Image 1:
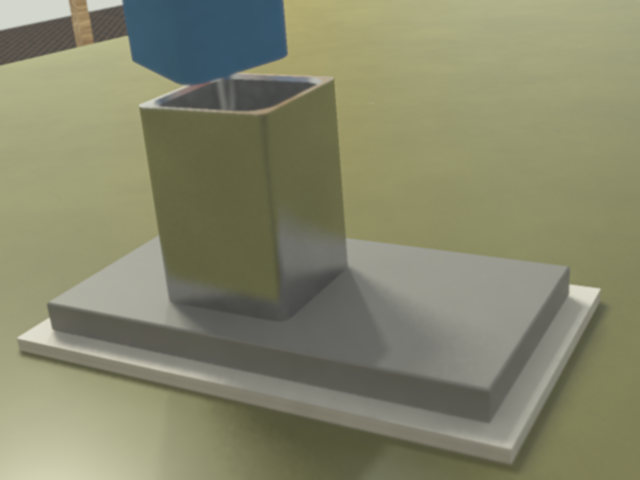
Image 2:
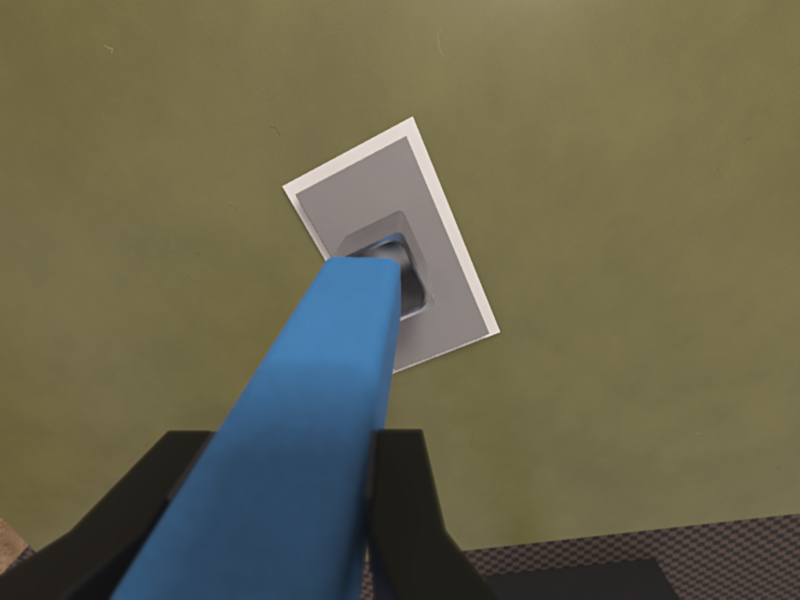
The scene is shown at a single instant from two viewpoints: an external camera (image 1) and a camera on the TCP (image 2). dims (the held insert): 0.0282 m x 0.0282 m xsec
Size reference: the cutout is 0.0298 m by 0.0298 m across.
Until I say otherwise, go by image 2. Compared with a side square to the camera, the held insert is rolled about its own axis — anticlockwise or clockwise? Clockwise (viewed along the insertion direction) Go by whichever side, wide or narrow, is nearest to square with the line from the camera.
Anticlockwise
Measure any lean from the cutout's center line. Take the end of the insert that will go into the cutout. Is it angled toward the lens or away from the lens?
Toward the lens
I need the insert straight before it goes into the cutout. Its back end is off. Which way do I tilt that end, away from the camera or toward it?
Toward the camera.
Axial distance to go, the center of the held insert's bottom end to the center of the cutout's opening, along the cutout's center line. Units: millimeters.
9.1 mm
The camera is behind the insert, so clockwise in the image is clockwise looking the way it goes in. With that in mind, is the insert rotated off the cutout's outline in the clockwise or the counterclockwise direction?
It's rotated off in the clockwise direction.
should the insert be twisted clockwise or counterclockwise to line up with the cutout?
counterclockwise
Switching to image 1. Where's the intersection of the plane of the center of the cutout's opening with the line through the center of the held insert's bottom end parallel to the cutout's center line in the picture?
(214,95)
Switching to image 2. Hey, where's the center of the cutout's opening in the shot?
(380,286)
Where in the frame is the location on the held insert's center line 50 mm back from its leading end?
(330,386)
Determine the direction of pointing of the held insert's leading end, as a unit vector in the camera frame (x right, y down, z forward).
[0.08, -0.52, 0.85]
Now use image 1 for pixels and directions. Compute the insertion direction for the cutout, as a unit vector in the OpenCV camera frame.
[0.08, 0.92, 0.38]
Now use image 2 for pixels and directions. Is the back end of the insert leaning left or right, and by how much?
Left, 2°
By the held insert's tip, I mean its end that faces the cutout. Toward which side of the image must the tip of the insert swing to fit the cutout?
Left
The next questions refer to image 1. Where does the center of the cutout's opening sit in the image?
(238,91)
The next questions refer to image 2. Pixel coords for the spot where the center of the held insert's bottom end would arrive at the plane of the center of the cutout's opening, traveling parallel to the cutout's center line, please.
(366,283)
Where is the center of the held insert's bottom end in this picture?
(363,292)
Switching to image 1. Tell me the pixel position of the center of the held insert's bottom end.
(209,56)
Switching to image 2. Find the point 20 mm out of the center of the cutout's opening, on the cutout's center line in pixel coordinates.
(377,307)
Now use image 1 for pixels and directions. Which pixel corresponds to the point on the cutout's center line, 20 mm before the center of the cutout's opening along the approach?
(228,3)
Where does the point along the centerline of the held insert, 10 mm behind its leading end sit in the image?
(203,12)
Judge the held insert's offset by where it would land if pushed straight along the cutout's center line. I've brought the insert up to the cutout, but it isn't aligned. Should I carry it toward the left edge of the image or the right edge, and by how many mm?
The right edge, 5.8 mm
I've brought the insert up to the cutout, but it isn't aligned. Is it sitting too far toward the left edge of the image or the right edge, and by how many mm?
The left edge, 5.8 mm
